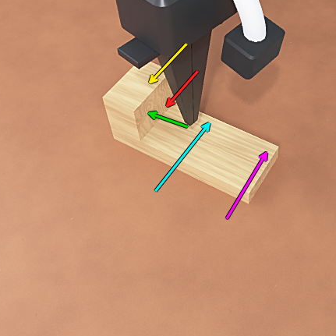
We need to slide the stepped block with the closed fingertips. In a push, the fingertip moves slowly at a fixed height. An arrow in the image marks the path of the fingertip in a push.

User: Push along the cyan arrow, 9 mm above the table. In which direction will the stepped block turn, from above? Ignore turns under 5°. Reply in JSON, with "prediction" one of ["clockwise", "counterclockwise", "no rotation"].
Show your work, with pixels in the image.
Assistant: The push goes from (156, 190) to (208, 123).
In the image, it goes mostly up.
The center of mass is at (175, 127). Projected to the push's height, it's at (176, 133).
The push's line passes right of the center of mass.
Pushing up, right of the center of mass, turns it counterclockwise.
Answer: {"prediction": "counterclockwise"}
